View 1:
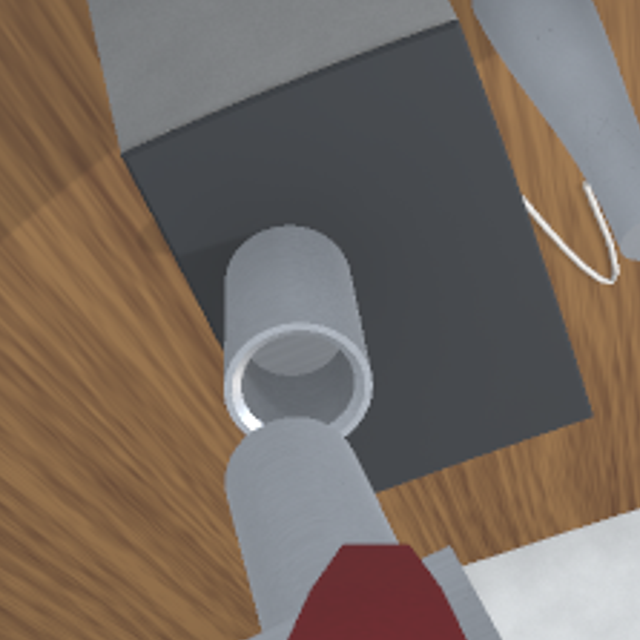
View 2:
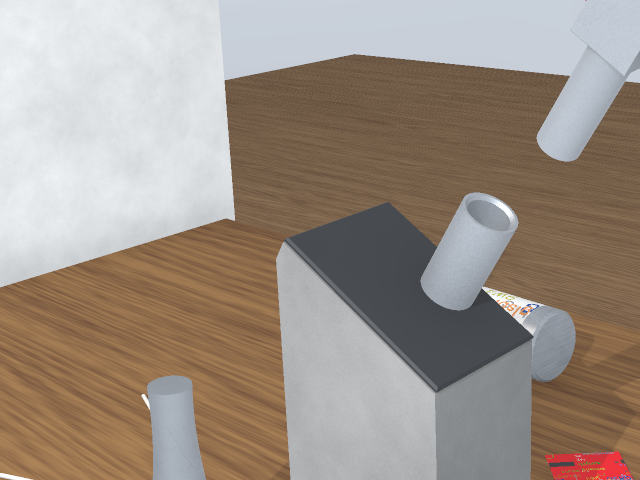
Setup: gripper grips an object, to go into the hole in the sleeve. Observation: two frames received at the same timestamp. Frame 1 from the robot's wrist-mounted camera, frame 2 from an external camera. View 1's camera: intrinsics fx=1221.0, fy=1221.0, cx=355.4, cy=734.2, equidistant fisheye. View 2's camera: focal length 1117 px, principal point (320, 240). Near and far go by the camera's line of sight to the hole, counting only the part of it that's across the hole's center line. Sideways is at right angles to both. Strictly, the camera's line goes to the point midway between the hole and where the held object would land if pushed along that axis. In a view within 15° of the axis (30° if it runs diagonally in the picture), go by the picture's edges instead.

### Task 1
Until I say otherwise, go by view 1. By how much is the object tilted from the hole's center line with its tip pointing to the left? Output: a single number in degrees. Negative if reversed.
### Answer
7

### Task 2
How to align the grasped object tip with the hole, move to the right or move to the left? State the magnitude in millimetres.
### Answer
right, 2 mm

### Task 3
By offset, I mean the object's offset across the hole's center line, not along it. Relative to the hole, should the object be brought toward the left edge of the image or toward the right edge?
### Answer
It should be brought toward the right edge.

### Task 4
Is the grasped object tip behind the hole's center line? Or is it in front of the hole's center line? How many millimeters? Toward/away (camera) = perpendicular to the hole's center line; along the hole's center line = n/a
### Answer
in front, 12 mm

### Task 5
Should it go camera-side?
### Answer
No.

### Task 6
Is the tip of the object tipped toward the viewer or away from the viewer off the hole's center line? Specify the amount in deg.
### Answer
away, 7°

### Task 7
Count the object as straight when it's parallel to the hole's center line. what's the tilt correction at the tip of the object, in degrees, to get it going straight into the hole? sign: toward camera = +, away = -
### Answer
+7°
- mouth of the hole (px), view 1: (298, 389)
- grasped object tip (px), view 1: (291, 478)
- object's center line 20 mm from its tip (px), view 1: (317, 547)
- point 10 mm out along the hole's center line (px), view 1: (301, 417)
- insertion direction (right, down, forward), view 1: [-0.08, -0.70, 0.71]
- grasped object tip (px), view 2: (558, 144)
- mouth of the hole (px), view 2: (490, 212)
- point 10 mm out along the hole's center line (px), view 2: (500, 194)
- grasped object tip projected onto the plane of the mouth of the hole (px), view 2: (508, 230)
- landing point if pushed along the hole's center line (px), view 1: (280, 331)
